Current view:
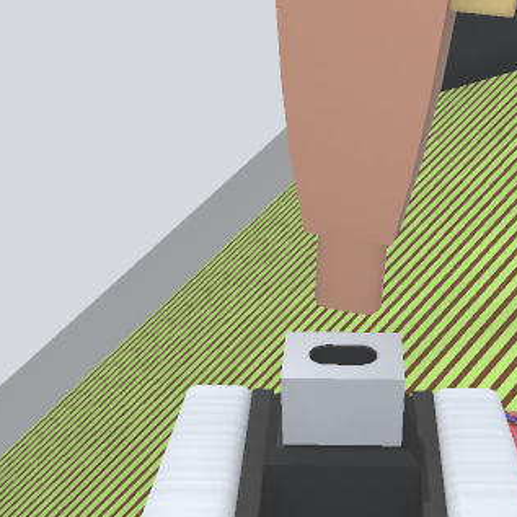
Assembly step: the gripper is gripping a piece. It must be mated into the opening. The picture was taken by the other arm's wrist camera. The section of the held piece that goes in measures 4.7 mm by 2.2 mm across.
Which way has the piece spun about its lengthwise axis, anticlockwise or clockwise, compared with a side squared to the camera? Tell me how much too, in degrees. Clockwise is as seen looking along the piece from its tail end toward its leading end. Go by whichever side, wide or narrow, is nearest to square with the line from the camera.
Clockwise, 12°
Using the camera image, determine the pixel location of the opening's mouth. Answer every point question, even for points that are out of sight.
(343, 354)
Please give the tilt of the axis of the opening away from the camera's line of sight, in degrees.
58°
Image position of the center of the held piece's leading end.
(347, 304)
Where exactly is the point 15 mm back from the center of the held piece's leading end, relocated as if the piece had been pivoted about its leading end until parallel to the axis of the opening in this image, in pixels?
(351, 87)
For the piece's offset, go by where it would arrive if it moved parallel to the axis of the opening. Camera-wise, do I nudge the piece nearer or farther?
farther
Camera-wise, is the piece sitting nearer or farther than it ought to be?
nearer
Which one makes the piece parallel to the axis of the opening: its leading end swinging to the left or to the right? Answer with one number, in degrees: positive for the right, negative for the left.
3
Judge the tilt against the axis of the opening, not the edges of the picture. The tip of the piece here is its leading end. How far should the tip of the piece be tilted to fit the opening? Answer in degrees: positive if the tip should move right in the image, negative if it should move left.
+3°
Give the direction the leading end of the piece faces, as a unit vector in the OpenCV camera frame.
[-0.06, 0.84, 0.53]
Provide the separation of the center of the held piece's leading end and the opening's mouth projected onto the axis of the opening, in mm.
8.9 mm
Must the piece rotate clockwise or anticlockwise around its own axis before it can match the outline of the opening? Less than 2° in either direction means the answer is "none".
Anticlockwise
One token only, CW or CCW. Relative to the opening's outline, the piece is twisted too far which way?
CW
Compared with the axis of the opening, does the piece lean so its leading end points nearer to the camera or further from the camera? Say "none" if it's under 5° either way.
none
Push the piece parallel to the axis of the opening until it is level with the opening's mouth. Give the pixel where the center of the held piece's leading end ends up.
(346, 409)
